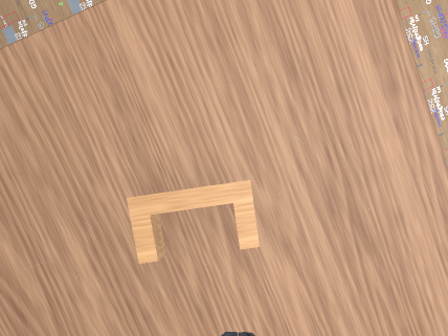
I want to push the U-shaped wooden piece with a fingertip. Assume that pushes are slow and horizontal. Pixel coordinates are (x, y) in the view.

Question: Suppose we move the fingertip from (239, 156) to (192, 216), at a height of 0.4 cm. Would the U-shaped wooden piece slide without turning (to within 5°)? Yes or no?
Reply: No
